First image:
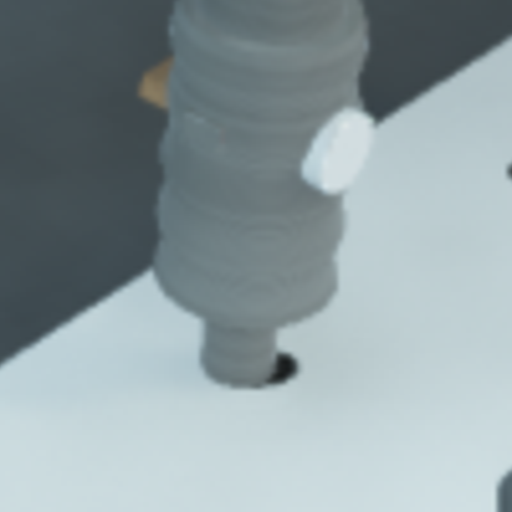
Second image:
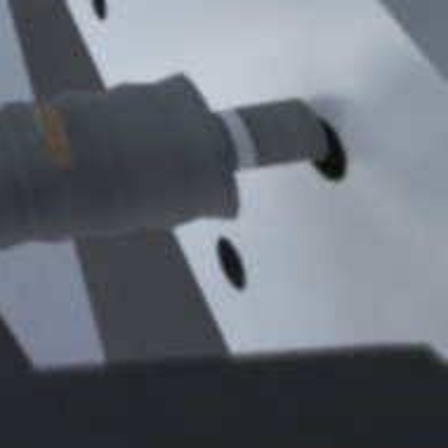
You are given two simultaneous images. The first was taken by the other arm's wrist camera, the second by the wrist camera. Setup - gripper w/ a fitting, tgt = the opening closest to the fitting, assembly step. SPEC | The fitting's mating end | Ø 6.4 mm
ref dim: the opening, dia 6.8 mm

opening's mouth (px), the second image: x=323, y=148
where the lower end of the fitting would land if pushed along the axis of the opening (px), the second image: x=317, y=126
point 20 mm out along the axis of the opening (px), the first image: x=249, y=157
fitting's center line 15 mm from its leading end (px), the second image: x=153, y=151
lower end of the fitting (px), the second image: x=309, y=127

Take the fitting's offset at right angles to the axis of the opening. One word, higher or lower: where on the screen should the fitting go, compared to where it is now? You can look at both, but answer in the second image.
lower
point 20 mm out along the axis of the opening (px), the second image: x=122, y=169
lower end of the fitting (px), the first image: x=236, y=366

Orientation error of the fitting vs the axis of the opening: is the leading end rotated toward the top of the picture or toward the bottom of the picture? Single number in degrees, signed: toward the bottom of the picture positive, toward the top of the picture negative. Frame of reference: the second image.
-3

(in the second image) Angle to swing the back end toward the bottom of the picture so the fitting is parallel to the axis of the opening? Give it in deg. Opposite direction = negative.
-3

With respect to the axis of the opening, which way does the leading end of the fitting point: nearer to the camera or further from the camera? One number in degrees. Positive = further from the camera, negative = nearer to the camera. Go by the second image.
-11
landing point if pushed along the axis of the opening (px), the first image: x=237, y=373
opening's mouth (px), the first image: x=260, y=368
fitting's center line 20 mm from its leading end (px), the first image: x=255, y=173
